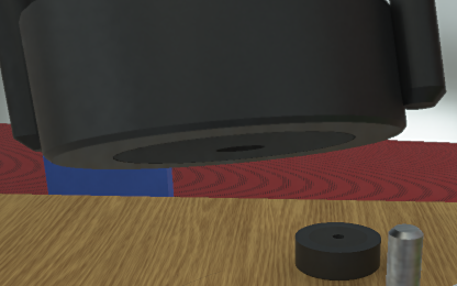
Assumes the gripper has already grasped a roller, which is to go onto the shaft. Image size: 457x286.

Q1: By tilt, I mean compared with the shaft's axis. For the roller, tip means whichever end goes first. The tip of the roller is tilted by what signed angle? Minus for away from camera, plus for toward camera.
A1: +20°
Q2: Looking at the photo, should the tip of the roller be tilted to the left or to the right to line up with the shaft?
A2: To the left.
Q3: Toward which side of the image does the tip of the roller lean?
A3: Right
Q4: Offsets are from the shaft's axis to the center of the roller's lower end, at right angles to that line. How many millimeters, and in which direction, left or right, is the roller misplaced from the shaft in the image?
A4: 25.7 mm, left
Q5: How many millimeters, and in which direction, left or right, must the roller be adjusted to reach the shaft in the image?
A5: 25.7 mm, right
